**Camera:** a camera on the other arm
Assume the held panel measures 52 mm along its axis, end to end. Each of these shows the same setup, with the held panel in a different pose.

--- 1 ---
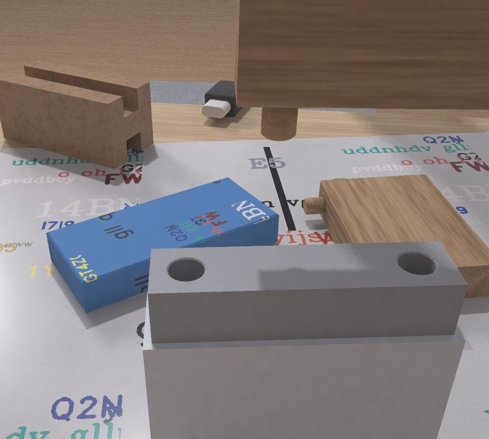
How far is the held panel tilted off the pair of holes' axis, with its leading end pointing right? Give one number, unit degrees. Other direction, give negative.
-0.4
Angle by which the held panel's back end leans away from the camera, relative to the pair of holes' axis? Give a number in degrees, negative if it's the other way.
2.8
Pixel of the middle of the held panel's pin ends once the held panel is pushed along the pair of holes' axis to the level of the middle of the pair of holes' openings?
[380, 236]

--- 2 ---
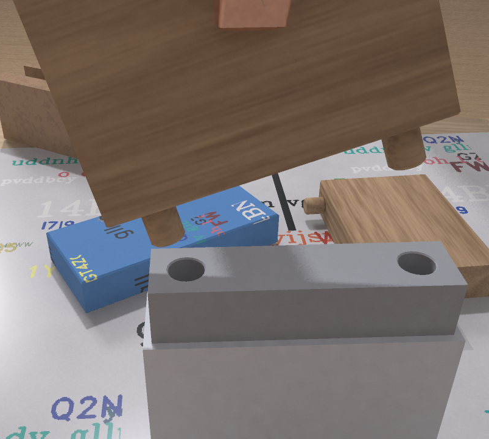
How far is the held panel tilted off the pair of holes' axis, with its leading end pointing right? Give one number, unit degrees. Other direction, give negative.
19.7
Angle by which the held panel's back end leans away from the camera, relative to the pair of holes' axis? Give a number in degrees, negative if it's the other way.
10.0
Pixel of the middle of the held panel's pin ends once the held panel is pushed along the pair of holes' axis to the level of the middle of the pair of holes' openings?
[281, 266]

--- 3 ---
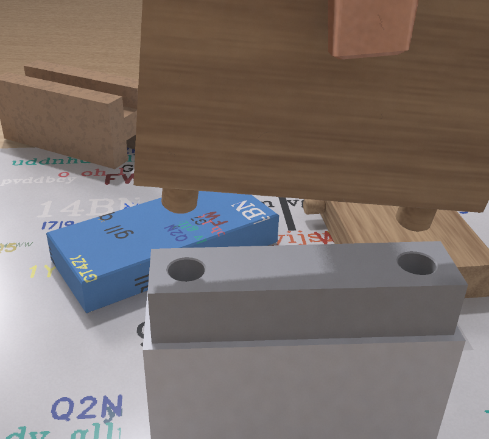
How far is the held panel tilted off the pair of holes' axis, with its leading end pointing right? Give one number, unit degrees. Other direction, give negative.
-7.6
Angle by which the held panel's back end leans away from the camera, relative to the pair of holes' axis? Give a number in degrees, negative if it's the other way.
-2.6
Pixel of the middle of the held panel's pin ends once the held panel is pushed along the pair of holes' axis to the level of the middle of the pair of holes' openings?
[293, 257]

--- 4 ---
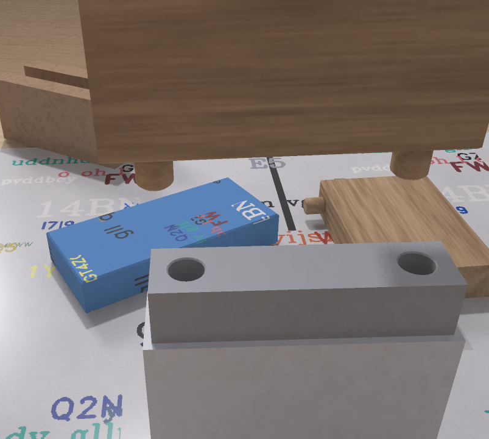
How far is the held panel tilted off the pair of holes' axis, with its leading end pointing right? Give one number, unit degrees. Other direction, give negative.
-0.3
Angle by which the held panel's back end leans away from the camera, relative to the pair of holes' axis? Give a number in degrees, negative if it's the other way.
-2.1
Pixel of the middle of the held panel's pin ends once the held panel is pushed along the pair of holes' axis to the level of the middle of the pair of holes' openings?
[276, 267]
